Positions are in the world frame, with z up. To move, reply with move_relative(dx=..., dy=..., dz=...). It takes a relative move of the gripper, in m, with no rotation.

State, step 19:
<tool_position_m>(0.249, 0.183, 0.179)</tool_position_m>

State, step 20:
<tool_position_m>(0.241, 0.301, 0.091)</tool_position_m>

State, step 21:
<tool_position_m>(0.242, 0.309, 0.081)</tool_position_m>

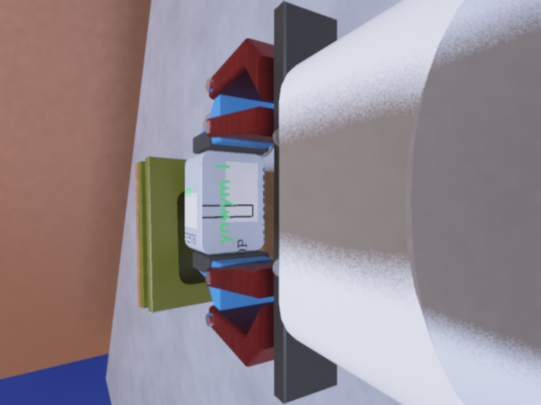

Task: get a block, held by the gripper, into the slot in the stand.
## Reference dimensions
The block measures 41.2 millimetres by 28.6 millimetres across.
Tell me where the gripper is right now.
(0.242, 0.309, 0.081)
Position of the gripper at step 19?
(0.249, 0.183, 0.179)
